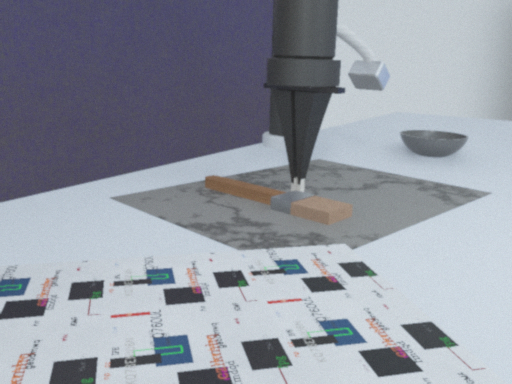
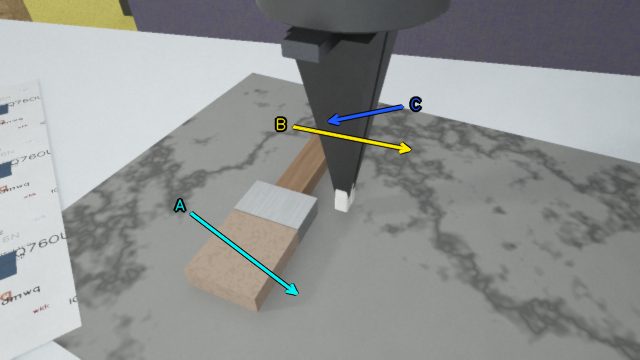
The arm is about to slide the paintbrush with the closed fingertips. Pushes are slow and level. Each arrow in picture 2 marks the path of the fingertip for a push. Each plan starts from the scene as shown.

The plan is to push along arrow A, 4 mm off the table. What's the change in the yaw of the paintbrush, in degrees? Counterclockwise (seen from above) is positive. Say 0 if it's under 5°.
29

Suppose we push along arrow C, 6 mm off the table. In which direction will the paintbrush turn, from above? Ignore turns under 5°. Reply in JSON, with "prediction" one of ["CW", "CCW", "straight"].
{"prediction": "CCW"}

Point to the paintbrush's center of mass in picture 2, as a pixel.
(290, 192)
